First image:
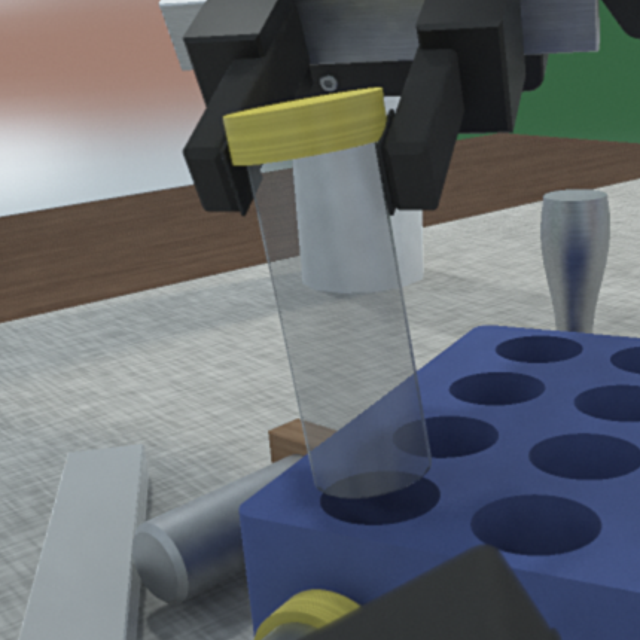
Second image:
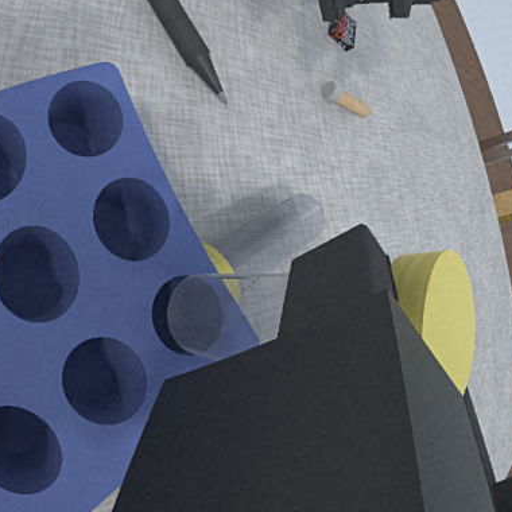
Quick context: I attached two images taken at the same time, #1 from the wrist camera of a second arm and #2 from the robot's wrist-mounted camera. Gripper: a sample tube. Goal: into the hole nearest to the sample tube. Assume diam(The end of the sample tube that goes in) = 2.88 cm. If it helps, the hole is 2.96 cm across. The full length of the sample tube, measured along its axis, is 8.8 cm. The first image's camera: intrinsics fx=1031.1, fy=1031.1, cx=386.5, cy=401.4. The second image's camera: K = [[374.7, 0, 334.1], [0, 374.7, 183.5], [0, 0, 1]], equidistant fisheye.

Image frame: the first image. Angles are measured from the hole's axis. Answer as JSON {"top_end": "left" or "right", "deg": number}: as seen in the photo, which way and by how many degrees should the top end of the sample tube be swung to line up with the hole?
{"top_end": "right", "deg": 6}
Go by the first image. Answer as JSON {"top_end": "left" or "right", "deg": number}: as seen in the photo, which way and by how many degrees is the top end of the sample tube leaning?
{"top_end": "left", "deg": 6}
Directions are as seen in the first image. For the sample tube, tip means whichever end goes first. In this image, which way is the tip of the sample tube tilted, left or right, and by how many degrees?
Right, 6 degrees
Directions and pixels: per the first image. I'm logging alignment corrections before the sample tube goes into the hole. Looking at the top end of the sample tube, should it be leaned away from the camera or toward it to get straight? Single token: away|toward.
toward
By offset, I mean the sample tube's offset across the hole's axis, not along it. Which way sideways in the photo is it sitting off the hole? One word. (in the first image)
left
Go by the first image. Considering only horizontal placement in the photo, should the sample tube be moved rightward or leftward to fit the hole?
It should be moved rightward.
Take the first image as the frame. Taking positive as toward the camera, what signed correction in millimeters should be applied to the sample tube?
-1.1 mm
